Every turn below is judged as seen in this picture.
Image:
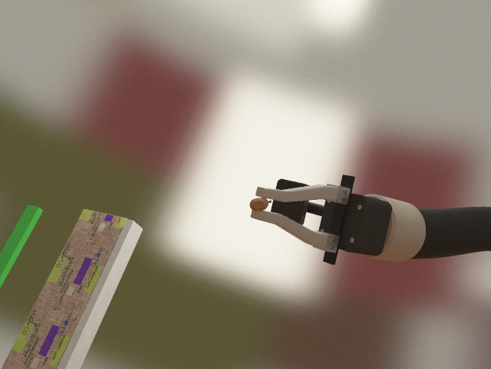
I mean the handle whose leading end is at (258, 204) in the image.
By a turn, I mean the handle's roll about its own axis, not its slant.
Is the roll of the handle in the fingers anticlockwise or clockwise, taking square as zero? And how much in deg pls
18 degrees anticlockwise

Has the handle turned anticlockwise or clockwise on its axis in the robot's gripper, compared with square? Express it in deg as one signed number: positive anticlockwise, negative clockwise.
18
